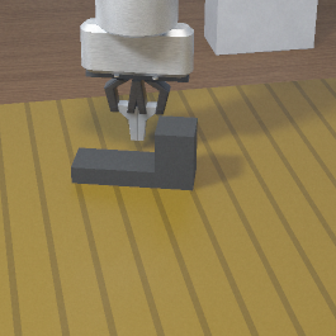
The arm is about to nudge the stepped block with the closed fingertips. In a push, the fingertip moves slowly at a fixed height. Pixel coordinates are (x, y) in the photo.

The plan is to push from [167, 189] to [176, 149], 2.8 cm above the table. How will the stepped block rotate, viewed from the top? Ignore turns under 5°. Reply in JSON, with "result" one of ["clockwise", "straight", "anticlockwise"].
{"result": "anticlockwise"}

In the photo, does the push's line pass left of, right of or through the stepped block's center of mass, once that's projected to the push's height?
Right of it

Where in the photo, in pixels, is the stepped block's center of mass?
[152, 158]

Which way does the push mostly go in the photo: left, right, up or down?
up
